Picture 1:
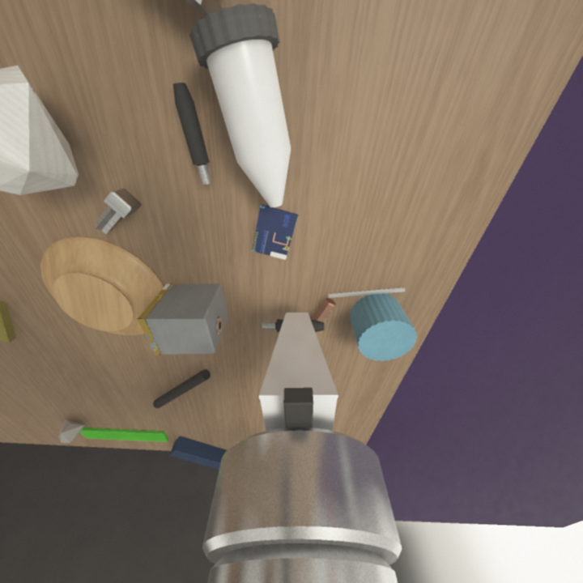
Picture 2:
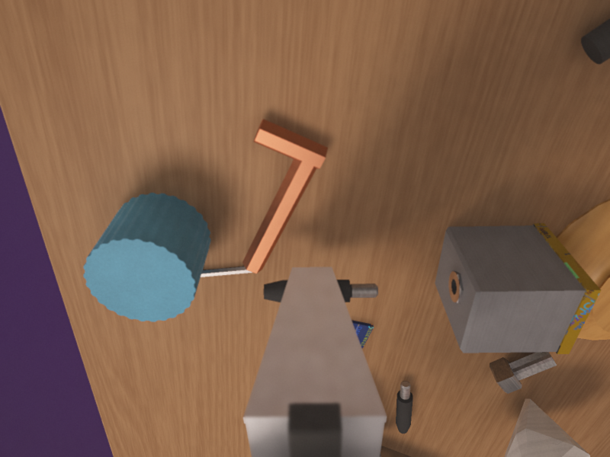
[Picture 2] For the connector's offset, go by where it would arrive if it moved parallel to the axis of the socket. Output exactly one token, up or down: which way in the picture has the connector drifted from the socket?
down
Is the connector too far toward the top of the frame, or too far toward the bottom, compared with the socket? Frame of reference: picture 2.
Too far toward the bottom
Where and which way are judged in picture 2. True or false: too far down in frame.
True
